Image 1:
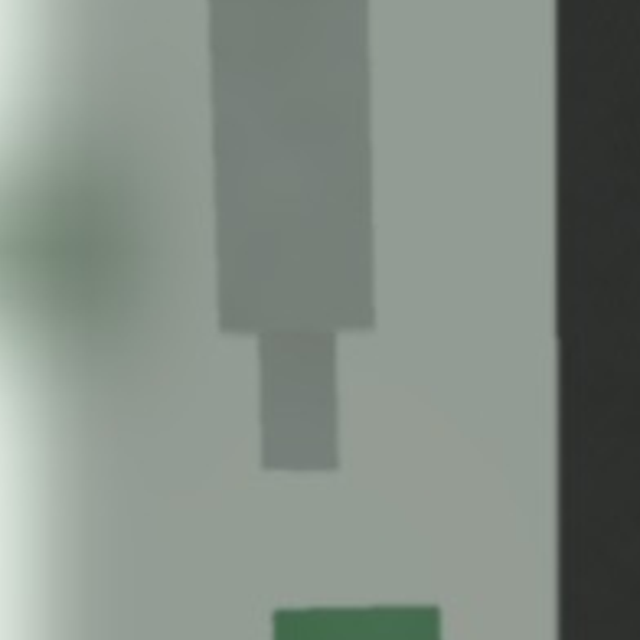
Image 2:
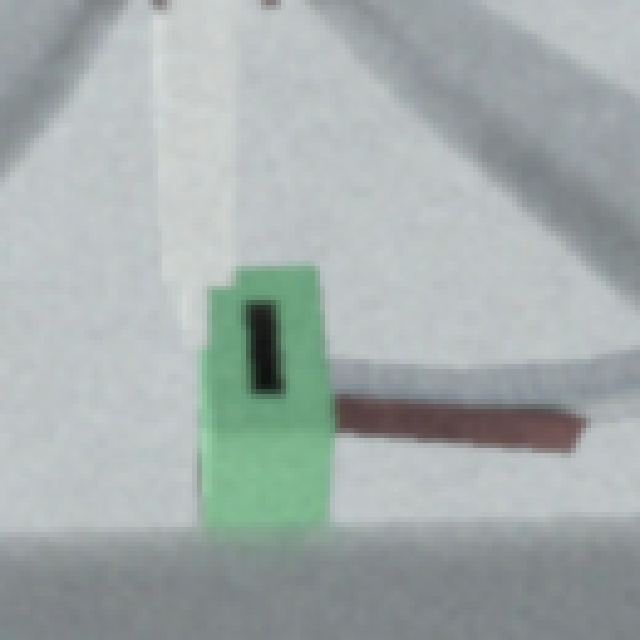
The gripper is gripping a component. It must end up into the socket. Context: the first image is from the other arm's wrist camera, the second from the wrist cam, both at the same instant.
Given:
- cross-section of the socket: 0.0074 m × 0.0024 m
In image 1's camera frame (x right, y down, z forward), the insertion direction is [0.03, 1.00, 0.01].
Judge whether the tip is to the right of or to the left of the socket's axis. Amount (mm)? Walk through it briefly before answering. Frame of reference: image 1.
Tip at [300, 471], socket at [354, 606]
Gap along the axis ≈ 11.5 mm
Pushed straight in, it lands at [303, 608]
Its miss has a component of 50.7 px to the left
Scale that way ≈ 12.0 px/mm
Offset = 50.7 / 12.0 = 4.2 mm
Answer: left, 4.2 mm
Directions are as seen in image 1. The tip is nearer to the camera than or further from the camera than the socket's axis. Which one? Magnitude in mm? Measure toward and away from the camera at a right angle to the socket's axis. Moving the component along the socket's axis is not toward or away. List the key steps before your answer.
Image 1: tip at [300, 471], socket at [354, 606]
Image 2: tip at [193, 304], socket at [264, 347]
Let g be the gap along the axis, d the offset away from image 1's camera, and s the offset to the right in image 1
s ≈ -4.2 mm
In image 1 it looks 11.5 mm out along the axis: 1.0 g = 11.5
In image 2 it looks -4.6 mm across the axis (right is positive): -1.0 d - 0.07 s = -4.6
Solving: g = 11.5 mm, d = 4.9 mm
Answer: further, 4.9 mm
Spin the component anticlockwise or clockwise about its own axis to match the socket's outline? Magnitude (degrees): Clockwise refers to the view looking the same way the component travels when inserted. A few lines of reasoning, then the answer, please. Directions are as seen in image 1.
Across its tip, its midline runs from [261, 472] to [338, 470]
Matched to the socket, that would run from [261, 472] to [338, 470]
So it's rolled about 0°
Answer: 0 degrees
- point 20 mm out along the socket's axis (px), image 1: [348, 363]
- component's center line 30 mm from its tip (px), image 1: [291, 116]
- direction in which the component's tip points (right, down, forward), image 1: [0.03, 1.00, 0.01]
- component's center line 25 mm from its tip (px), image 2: [193, 60]
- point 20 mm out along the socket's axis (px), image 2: [269, 169]
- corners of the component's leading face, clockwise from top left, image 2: [179, 261], [202, 261], [207, 348], [184, 349]
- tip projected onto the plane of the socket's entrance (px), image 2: [193, 403]
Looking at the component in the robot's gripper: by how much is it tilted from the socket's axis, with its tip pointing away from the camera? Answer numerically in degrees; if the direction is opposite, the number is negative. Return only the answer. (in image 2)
0
